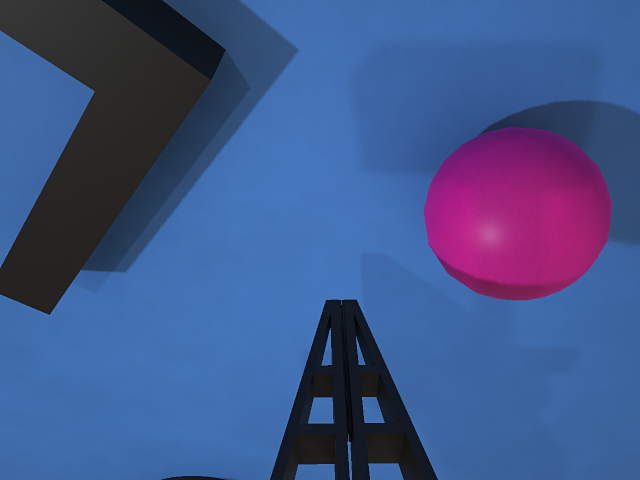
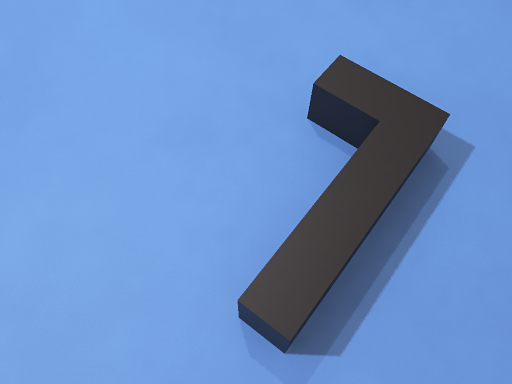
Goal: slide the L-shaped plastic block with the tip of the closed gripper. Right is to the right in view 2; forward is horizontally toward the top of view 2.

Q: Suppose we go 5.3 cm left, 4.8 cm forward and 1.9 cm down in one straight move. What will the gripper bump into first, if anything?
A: Nothing
